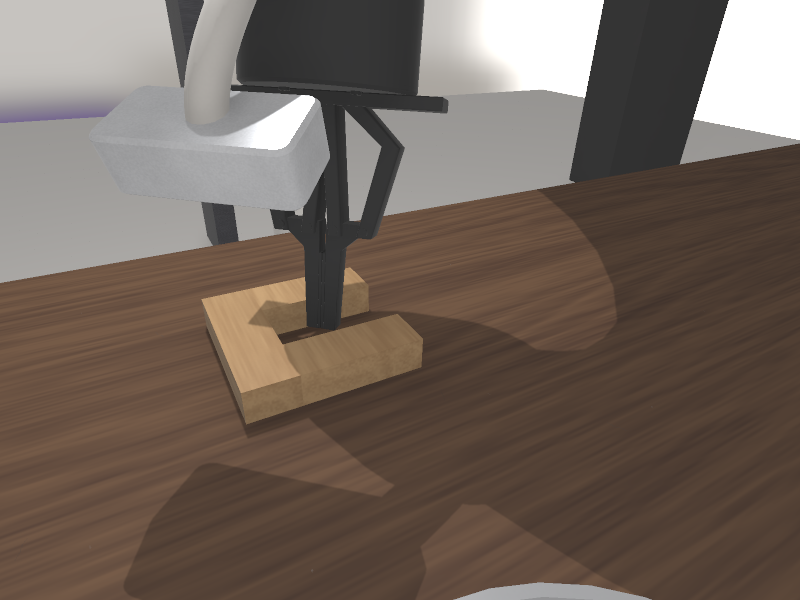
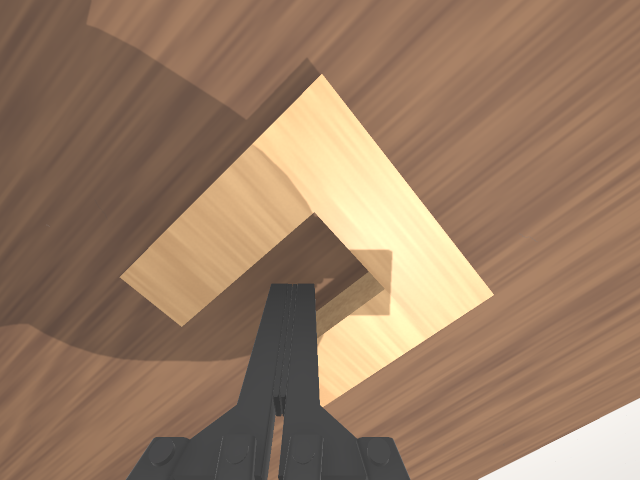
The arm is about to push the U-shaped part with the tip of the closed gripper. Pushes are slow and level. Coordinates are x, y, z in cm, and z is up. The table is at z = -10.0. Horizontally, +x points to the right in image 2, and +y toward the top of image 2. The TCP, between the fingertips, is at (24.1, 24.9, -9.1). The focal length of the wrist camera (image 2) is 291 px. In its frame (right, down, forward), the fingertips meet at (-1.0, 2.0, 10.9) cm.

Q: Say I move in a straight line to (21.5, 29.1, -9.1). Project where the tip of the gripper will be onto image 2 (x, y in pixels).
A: (210, 179)

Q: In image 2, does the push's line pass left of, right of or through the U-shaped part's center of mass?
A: Left of it

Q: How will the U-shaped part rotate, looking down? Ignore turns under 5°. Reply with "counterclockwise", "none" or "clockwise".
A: clockwise

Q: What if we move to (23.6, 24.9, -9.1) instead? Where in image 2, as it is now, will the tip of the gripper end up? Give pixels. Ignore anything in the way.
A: (280, 293)
